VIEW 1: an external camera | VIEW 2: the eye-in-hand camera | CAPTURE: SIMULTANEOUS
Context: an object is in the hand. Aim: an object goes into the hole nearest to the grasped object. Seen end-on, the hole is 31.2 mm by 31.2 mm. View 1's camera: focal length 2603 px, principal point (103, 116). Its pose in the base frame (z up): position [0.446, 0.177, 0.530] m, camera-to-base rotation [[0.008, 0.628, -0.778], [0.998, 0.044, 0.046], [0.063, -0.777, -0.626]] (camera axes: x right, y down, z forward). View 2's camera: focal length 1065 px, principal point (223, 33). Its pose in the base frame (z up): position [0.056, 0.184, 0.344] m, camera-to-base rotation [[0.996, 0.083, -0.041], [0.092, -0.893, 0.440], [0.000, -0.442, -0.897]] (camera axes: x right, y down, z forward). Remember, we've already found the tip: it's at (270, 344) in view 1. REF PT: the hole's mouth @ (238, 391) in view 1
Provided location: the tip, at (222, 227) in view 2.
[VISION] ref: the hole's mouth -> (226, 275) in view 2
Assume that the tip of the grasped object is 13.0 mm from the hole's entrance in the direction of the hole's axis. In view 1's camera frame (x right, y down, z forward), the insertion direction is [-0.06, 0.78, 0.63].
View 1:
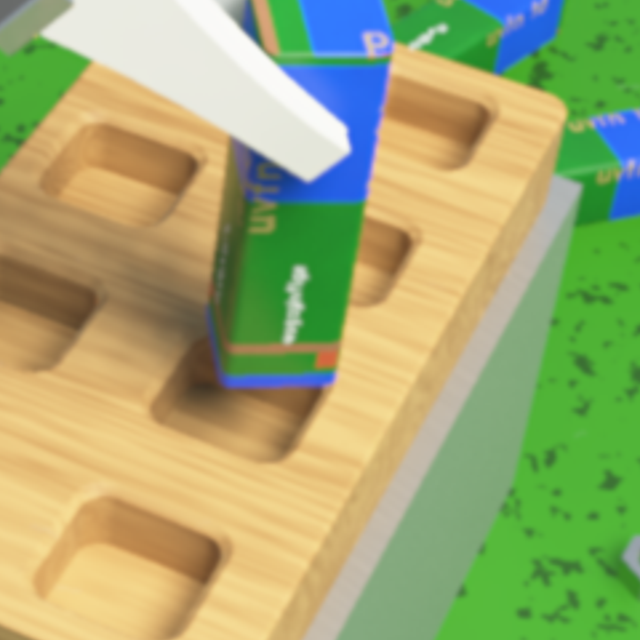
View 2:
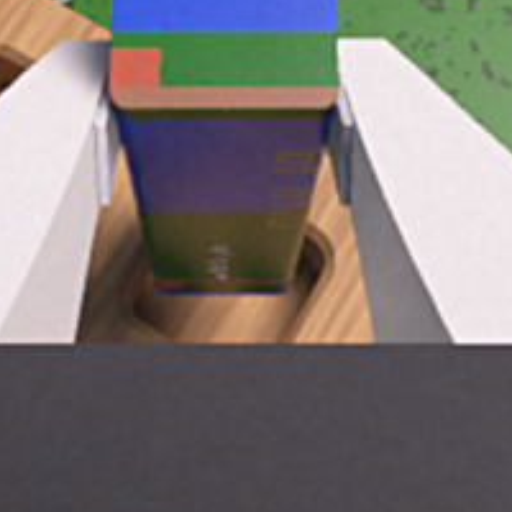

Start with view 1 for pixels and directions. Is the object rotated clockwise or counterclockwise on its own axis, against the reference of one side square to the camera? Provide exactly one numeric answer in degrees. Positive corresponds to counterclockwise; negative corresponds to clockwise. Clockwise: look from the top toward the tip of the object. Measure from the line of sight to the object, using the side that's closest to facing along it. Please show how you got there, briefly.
Across its tip, its midline runs from (212, 345) to (328, 343)
Square to the camera, that would run from (212, 335) to (329, 353)
So it's rolled about 14° counterclockwise
So: 14
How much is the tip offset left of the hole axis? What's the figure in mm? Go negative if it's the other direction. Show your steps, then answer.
Tip at (270, 344), hole at (238, 391)
Gap along the axis ≈ 13.0 mm
Pushed straight in, it lands at (264, 388)
Its miss has a component of 25.3 px right
Scale that way ≈ 4.7 px/mm
Offset = 25.3 / 4.7 = 5.4 mm
So: -5.4
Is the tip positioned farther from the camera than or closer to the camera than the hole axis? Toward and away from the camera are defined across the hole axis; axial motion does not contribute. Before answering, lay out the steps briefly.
View 1: tip at (270, 344), hole at (238, 391)
View 2: tip at (222, 227), hole at (226, 275)
Let g be the gap along the axis, d the offset away from view 1's camera, and s the offset to the right in view 1
s ≈ 5.4 mm
In view 1 it looks 10.6 mm out along the axis: 0.71 g + 0.7 d = 10.6
In view 2 it looks -0.7 mm across the axis (right is positive): -0.97 d + 0.23 s = -0.7
Solving: g = 13.0 mm, d = 2.0 mm
So: Farther
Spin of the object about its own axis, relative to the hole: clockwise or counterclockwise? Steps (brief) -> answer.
Across its tip, its midline runs from (212, 345) to (328, 343)
Matched to the hole, that would run from (216, 324) to (325, 365)
So it's rolled about 32° counterclockwise
So: Counterclockwise
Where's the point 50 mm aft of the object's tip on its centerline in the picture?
(297, 162)
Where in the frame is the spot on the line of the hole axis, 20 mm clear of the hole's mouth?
(247, 323)
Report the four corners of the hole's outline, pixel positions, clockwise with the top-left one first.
(201, 322), (333, 372), (276, 464), (141, 411)
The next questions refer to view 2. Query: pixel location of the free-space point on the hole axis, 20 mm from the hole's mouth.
(226, 248)
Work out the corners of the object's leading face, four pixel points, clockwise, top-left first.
(157, 163), (288, 163), (292, 295), (153, 295)
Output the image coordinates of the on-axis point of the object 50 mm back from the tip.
(223, 128)
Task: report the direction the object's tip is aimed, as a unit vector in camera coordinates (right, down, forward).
[0.00, 0.45, 0.90]
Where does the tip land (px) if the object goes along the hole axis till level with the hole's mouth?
(222, 246)
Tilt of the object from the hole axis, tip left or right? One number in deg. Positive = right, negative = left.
0
